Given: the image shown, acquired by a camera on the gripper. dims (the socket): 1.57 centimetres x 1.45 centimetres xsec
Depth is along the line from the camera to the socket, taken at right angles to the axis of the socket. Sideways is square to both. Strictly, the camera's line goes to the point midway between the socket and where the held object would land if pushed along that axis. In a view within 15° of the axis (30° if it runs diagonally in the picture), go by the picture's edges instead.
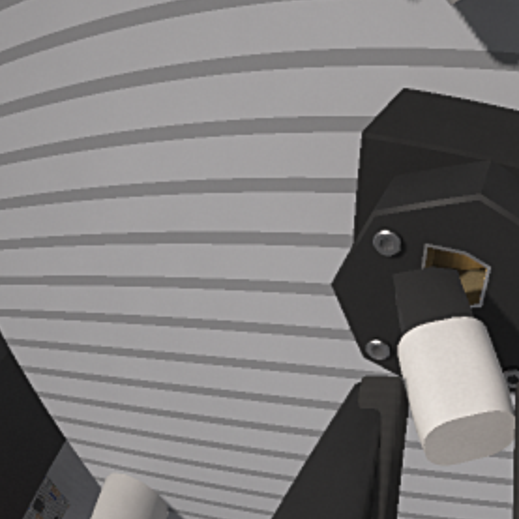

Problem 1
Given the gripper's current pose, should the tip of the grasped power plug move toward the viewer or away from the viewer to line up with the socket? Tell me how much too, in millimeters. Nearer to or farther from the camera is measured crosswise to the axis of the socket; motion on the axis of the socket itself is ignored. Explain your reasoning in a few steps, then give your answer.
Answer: Tip at (426, 292), socket at (453, 280)
Gap along the axis ≈ 8.4 mm
Pushed straight in, it lands at (433, 272)
Its miss has a component of 2.1 px toward the viewer
Scale that way ≈ 3.42 px/mm
Offset = 2.1 / 3.42 = 0.6 mm
Final answer: 0.6 mm away
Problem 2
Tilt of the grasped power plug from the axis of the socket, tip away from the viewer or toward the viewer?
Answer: Toward
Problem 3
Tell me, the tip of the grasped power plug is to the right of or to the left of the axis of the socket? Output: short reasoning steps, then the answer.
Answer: Tip at (426, 292), socket at (453, 280)
Gap along the axis ≈ 8.4 mm
Pushed straight in, it lands at (433, 272)
Its miss has a component of 21.2 px to the left
Scale that way ≈ 4.19 px/mm
Offset = 21.2 / 4.19 = 5.1 mm
Final answer: Left
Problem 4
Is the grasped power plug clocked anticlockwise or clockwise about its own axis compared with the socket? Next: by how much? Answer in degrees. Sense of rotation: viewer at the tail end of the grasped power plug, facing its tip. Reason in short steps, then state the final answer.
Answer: Across its tip, its midline runs from (395, 298) to (457, 286)
Matched to the socket, that would run from (395, 294) to (457, 290)
So it's rolled about 11° anticlockwise
Final answer: 11° anticlockwise
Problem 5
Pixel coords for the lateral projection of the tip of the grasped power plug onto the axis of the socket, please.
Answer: (447, 301)
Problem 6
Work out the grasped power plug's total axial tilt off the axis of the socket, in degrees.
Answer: 24
